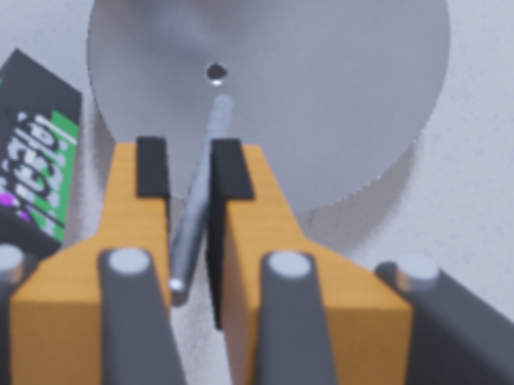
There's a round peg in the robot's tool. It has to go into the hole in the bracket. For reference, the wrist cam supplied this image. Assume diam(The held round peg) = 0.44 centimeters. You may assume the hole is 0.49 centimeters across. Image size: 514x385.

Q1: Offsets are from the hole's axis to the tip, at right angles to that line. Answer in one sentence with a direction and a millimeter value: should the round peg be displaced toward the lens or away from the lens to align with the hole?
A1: It should be displaced 0.9 mm toward the lens.
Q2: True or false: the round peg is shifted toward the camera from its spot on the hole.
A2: False
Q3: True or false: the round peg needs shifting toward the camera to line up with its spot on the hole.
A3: True
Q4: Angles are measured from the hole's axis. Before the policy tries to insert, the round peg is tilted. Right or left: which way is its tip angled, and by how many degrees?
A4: Right, 13 degrees
